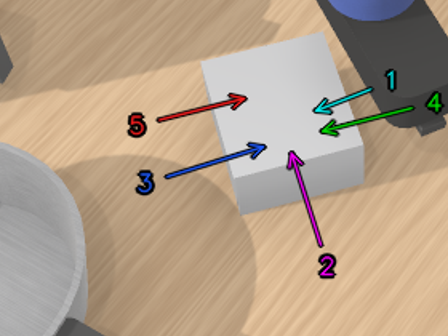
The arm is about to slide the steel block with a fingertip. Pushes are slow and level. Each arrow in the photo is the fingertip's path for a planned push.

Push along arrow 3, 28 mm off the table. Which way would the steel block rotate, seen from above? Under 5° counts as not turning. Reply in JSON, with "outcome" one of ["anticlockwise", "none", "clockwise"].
{"outcome": "anticlockwise"}
